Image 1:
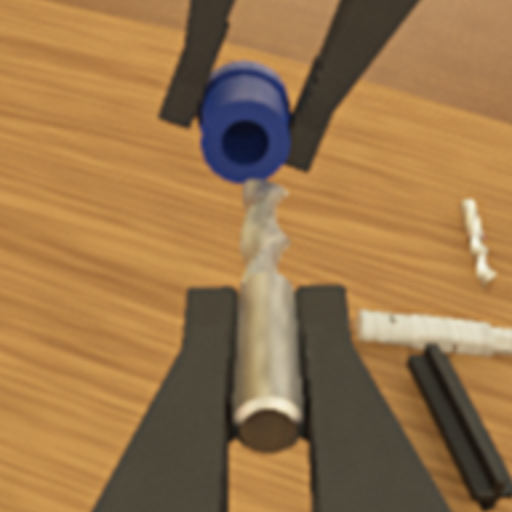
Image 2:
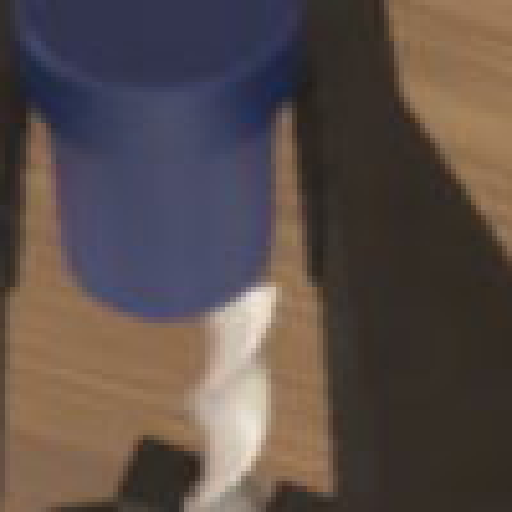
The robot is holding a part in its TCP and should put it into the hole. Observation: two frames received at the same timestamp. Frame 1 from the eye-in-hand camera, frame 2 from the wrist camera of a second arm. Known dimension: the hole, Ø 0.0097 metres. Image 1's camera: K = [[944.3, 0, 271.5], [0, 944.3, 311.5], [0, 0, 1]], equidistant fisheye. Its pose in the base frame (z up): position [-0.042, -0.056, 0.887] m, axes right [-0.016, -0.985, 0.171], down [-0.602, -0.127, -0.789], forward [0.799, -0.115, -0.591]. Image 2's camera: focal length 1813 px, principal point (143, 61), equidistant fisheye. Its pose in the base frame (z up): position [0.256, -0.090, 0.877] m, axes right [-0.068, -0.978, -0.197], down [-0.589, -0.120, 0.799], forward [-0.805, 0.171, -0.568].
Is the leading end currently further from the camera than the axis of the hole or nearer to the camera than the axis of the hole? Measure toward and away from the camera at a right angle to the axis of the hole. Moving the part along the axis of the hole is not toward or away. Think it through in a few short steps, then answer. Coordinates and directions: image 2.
Image 2: leading end at (231, 273), hole at (167, 235)
Image 1: leading end at (264, 190), hole at (245, 142)
Let g be the gap along the axis, d the offset away from image 2's camera, and s the offset to the right in image 2
s ≈ 5.4 mm
In image 2 it looks 3.7 mm out along the axis: 0.63 g - 0.77 d + 0.02 s = 3.7
In image 1 it looks 9.2 mm out along the axis: 0.31 g + 0.87 d + 0.38 s = 9.2
Solving: g = 11.0 mm, d = 4.3 mm
Final answer: further
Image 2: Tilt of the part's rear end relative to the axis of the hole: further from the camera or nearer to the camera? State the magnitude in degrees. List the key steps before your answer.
Leading end at (231, 273)
30 mm back along its center line: (225, 446)
If it were straight, that would be at (231, 453)
The difference has a component of 7.0 px further from the camera
At about 8.2 px/mm, that's 7.0 / 8.2 = 0.9 mm
Its rear end leans asin(0.9 / 30) = 2° that way, so its leading end points nearer to the camera
Final answer: further, 2°
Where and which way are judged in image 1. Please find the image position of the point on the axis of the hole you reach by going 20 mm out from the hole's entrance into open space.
(246, 177)
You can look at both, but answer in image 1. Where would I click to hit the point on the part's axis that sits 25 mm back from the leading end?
(265, 246)
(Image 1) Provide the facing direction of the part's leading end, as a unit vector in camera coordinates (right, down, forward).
[-0.01, -0.49, 0.87]
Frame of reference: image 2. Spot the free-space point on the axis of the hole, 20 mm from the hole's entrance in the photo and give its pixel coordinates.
(173, 373)
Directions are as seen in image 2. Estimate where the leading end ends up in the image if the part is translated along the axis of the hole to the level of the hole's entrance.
(231, 195)
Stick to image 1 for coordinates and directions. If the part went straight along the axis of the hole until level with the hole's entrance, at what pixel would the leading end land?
(262, 170)
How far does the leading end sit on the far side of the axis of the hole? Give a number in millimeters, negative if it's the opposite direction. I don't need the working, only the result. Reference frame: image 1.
6.2
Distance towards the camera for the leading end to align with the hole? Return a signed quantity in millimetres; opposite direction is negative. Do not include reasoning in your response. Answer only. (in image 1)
6.2
